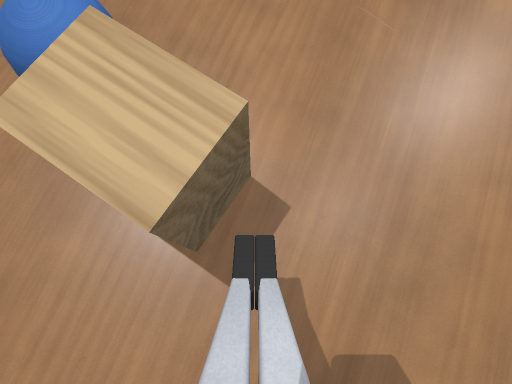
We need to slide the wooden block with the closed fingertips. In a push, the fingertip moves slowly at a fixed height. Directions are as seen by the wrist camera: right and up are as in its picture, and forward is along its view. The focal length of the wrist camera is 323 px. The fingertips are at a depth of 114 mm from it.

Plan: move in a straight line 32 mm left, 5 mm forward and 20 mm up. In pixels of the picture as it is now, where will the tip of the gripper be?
(166, 187)

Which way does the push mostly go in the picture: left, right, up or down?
left

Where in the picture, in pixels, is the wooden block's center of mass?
(154, 153)

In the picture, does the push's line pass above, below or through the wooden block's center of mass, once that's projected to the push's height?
Below it

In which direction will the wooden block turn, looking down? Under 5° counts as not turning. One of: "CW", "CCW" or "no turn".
CW

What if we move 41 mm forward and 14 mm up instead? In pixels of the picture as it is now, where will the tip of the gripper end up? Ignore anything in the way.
(255, 200)

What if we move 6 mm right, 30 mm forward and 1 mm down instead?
(267, 234)

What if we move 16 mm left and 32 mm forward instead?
(218, 233)

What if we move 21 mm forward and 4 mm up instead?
(254, 228)

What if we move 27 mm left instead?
(176, 244)

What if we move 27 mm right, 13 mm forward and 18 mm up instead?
(324, 193)

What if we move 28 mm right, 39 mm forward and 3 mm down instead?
(314, 237)
